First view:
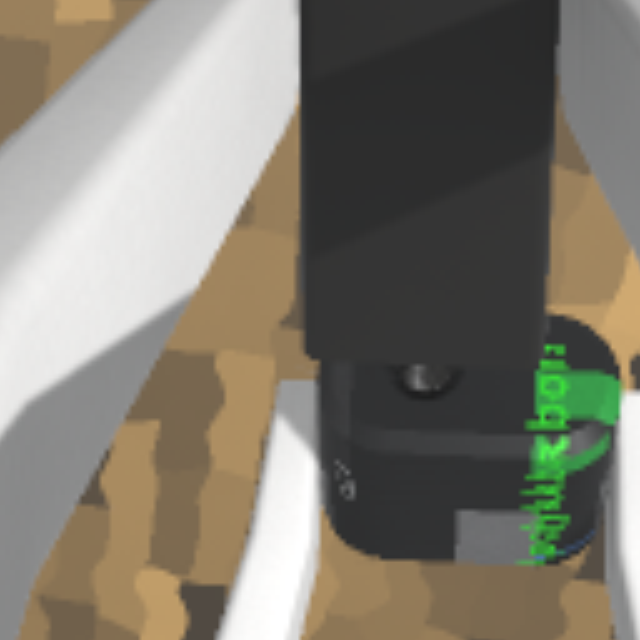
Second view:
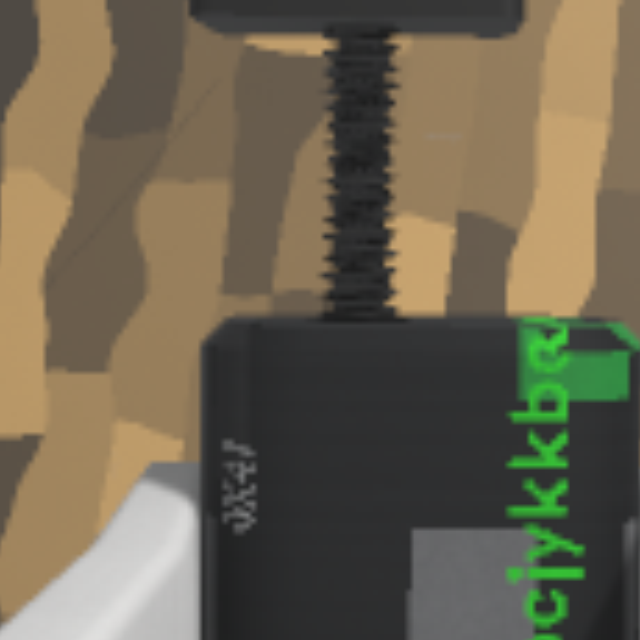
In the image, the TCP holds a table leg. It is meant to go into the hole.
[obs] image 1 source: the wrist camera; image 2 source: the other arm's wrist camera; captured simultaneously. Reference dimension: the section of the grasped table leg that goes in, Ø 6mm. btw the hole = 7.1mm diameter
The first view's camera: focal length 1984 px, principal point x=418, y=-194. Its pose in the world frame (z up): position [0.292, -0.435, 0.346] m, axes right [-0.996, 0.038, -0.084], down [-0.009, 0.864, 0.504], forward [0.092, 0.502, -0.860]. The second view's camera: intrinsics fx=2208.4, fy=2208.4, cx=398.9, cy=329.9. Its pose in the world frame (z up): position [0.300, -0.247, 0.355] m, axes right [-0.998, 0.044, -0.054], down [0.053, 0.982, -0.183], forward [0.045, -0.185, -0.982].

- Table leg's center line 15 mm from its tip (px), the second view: x=360, y=113
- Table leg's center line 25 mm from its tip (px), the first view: x=427, y=237
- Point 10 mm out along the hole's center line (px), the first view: x=426, y=317
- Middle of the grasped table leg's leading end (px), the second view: x=359, y=317
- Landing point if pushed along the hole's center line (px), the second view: x=359, y=319
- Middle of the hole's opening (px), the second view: x=359, y=319
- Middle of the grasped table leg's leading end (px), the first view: x=425, y=367
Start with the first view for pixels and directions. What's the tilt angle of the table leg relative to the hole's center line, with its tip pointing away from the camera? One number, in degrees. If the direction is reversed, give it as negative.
0
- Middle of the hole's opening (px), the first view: x=425, y=366
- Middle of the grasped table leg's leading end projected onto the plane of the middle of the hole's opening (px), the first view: x=425, y=368
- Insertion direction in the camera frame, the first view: [-0.01, 0.71, 0.71]
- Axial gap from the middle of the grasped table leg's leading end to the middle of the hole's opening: 0.2 mm
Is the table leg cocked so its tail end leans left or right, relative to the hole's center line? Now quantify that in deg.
0°
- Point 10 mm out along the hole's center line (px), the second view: x=360, y=183
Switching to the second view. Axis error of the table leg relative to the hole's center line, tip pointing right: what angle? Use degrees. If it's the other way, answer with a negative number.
0
